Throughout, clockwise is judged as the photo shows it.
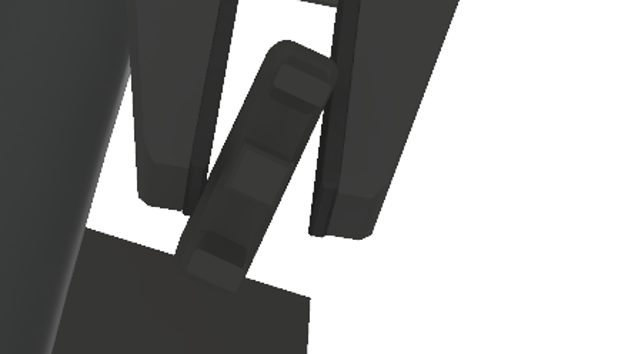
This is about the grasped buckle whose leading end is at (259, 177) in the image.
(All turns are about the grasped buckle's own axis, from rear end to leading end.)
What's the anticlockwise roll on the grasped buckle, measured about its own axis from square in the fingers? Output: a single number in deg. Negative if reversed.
-15
